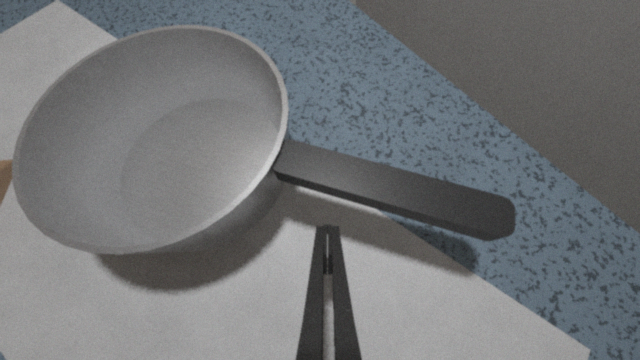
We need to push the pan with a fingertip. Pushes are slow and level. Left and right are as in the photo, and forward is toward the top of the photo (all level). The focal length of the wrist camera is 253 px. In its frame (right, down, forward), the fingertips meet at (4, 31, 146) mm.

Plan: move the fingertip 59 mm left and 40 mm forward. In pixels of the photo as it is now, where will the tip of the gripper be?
(235, 171)

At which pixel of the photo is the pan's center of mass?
(198, 153)

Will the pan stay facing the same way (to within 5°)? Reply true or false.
true

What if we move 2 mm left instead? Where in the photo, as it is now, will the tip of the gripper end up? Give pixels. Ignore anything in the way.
(324, 233)

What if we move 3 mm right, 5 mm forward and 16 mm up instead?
(333, 218)

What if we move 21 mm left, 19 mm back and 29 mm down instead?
(295, 272)

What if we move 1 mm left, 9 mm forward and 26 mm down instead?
(325, 227)

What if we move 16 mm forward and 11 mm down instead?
(327, 212)

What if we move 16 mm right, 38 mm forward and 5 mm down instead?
(351, 176)
